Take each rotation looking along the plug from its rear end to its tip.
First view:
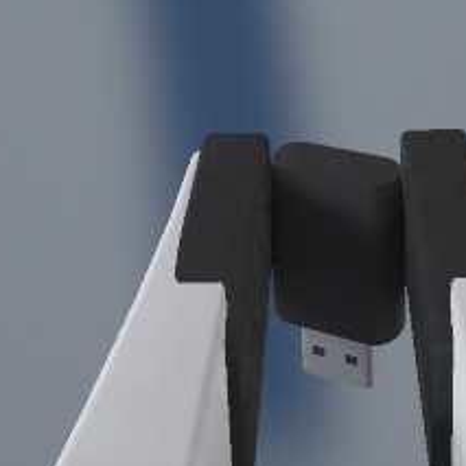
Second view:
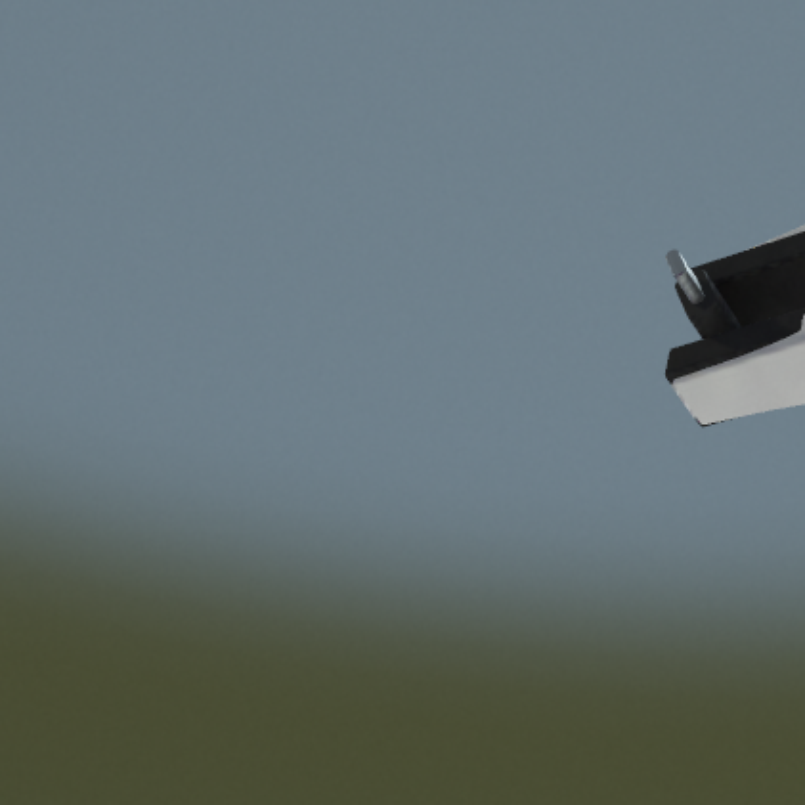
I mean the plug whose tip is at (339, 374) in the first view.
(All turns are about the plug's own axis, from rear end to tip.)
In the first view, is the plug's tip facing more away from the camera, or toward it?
away
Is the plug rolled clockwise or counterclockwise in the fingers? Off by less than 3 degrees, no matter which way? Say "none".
clockwise
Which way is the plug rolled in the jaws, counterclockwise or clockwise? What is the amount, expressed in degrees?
clockwise, 23 degrees
